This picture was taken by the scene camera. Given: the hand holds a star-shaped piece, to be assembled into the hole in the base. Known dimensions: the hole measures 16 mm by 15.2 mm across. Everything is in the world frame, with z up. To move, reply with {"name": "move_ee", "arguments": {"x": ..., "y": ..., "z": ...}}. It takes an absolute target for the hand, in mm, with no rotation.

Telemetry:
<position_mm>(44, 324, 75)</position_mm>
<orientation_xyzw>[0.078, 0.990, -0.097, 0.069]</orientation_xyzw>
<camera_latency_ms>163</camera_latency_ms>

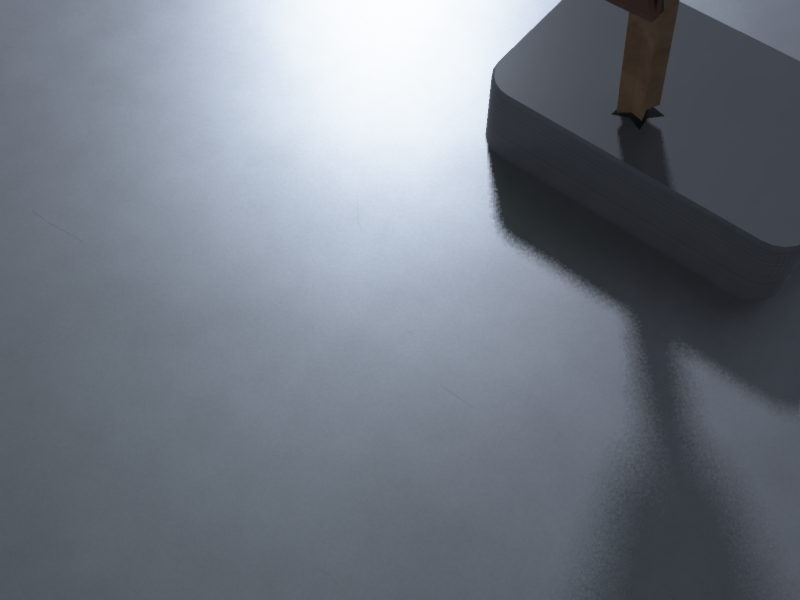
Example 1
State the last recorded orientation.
[0.078, 0.990, -0.097, 0.069]
